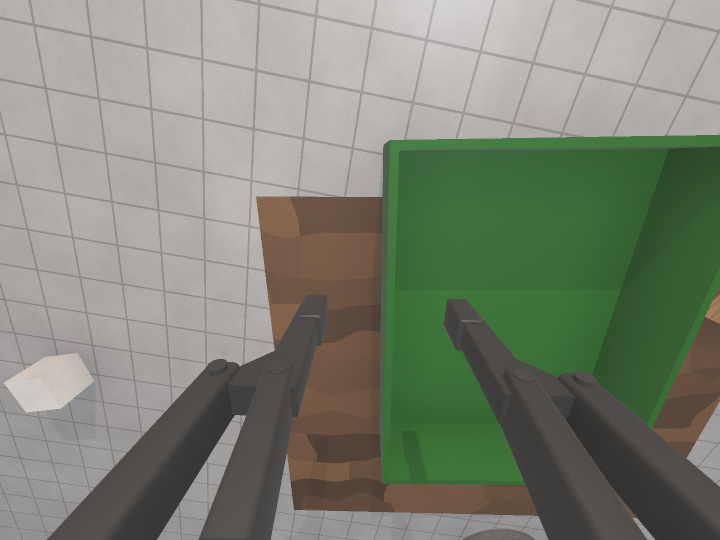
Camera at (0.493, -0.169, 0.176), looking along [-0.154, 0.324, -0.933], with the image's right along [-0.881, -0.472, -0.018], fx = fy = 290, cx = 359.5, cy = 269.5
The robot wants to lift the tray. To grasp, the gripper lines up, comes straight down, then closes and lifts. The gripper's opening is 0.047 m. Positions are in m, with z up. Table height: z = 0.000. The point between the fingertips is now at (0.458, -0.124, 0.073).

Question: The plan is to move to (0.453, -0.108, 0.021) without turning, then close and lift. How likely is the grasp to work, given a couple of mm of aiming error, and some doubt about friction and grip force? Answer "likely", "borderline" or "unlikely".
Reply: likely

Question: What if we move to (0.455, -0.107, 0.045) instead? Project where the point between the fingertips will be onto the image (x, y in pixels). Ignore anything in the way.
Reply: (371, 311)

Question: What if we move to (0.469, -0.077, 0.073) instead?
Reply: (313, 381)

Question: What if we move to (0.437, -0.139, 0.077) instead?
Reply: (455, 308)

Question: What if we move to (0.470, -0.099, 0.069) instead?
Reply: (334, 338)
